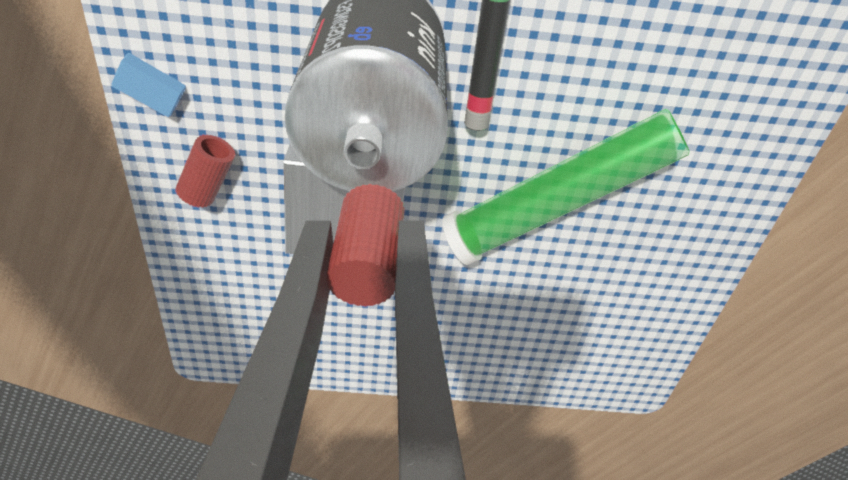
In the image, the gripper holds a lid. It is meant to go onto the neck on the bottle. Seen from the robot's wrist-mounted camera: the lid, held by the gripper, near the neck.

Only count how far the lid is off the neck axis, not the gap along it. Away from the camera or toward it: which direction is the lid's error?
Away from the camera.
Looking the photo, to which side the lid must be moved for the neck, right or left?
Left
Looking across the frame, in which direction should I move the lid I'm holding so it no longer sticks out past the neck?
To the left.
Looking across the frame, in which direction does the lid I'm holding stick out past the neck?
To the right.
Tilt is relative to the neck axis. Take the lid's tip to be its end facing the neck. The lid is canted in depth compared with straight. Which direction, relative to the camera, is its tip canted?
Toward the camera
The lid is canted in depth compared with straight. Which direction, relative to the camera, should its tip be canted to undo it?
Away from the camera
